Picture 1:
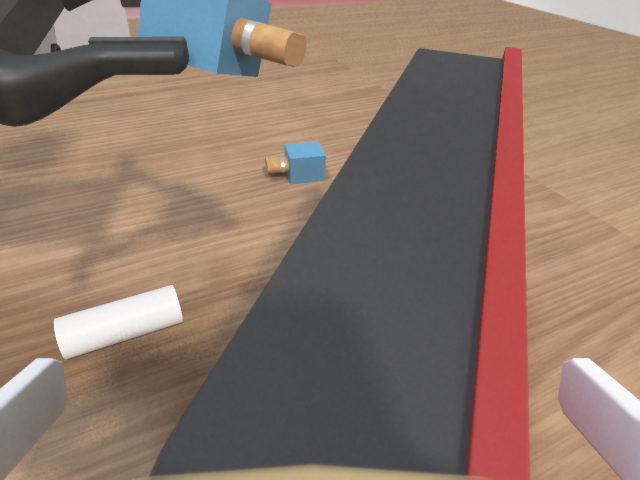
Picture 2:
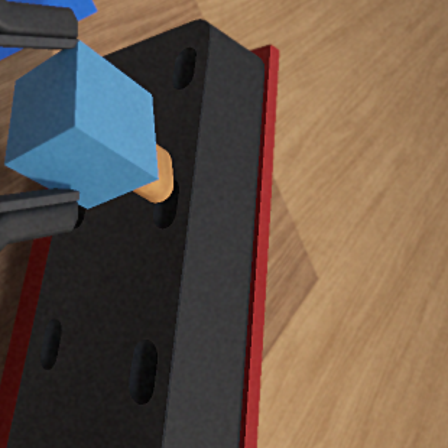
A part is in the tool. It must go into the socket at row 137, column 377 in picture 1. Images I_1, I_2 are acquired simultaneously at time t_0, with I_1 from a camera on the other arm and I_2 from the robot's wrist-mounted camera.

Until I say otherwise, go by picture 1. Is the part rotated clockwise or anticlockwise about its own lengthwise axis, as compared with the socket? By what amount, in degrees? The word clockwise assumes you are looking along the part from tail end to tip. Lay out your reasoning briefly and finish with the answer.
Across its tip, its midline runs from (292,65) to (299,34)
Matched to the socket, that would run from (294,65) to (297,34)
So it's rolled about 18° anticlockwise
Final answer: 18° anticlockwise
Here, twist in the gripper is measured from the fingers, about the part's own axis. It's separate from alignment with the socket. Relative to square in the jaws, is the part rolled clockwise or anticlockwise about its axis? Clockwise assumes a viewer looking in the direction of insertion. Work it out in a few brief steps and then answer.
Across its tip, its midline runs from (292,65) to (299,34)
Square in the fingers, that would run from (295,64) to (295,35)
So it's rolled about 30° anticlockwise
Final answer: Anticlockwise
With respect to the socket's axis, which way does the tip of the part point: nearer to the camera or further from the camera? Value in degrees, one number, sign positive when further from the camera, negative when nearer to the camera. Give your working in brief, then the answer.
Tip at (295,50)
30 mm back along its center line: (202,24)
If it were straight, that would be at (198,36)
The difference has a component of 2.2 px further from the camera
At about 1.94 px/mm, that's 2.2 / 1.94 = 1.1 mm
Its tail end leans asin(1.1 / 30) = 2° that way, so its tip points nearer to the camera
Final answer: -2
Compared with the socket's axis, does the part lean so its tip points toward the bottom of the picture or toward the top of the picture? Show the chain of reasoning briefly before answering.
Tip at (295,50)
30 mm back along its center line: (202,24)
If it were straight, that would be at (198,36)
The difference has a component of 12.8 px toward the top of the picture
At about 3.75 px/mm, that's 12.8 / 3.75 = 3.4 mm
Its tail end leans asin(3.4 / 30) = 7° that way, so its tip points toward the bottom of the picture
Final answer: Down
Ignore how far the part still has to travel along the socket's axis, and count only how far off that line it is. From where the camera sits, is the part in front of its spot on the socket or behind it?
in front
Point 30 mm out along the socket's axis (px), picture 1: (282,120)
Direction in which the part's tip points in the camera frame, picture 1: [0.90, 0.35, -0.25]
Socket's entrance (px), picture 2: (165,202)
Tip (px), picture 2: (159,176)
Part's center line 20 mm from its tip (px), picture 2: (108,143)
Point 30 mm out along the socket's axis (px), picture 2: (93,172)
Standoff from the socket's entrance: 25.1 mm
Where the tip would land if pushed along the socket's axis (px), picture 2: (221,204)
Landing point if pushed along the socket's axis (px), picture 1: (386,62)
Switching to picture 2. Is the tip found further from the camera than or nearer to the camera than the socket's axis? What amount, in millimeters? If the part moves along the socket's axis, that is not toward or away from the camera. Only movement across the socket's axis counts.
20.8 mm nearer
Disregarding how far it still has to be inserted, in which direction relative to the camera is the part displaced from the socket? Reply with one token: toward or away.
toward
